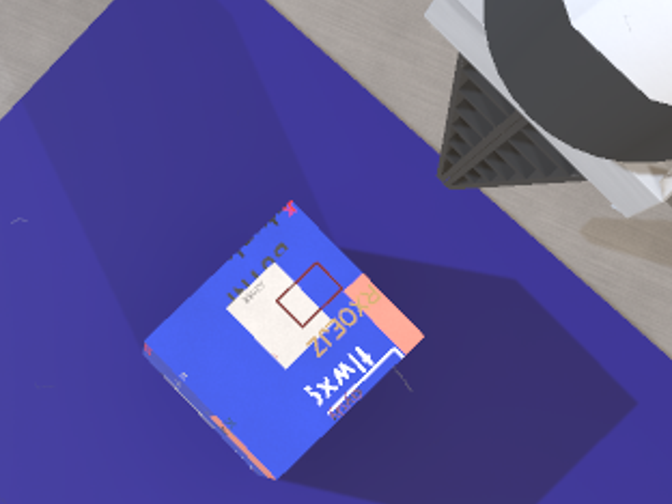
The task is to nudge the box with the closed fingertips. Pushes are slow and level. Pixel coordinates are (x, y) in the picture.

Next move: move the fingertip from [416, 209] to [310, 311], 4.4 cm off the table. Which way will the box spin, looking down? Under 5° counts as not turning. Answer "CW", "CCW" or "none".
none
